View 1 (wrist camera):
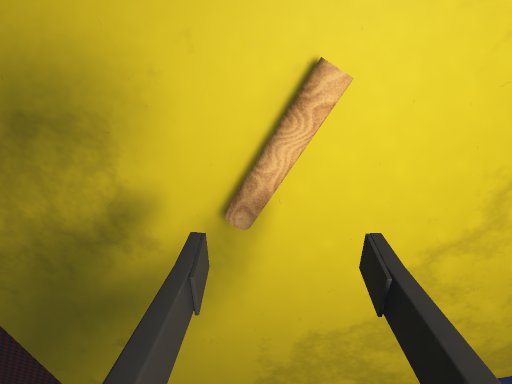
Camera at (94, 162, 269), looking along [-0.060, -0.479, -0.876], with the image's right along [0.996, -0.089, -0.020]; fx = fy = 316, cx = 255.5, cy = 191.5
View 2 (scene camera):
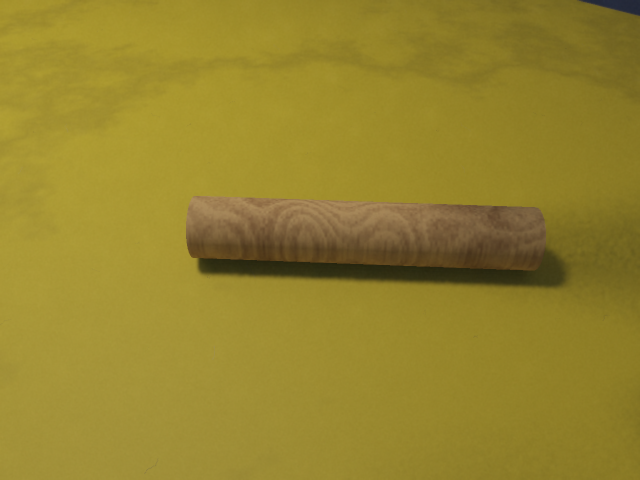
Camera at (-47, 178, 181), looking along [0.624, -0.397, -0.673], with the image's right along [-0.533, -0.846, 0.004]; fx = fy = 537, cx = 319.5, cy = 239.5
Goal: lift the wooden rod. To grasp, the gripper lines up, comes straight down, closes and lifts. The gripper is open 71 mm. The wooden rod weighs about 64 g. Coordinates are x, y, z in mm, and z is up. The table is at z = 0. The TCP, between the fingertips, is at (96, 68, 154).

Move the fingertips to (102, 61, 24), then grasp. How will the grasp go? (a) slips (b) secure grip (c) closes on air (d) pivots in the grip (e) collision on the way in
a

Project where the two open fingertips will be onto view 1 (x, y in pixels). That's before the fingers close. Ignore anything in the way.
(240, 155) and (325, 155)

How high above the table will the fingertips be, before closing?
24 mm

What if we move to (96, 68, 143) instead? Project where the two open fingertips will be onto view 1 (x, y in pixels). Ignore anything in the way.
(211, 235) and (355, 236)

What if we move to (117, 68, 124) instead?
(254, 212) and (386, 213)

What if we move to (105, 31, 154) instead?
(235, 304) and (374, 305)

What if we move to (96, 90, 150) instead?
(200, 204) and (363, 204)

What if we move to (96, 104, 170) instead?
(184, 200) and (381, 200)

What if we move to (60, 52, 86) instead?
(174, 207) and (278, 207)

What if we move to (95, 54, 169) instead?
(205, 295) and (366, 297)

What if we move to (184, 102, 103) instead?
(374, 129) and (509, 129)
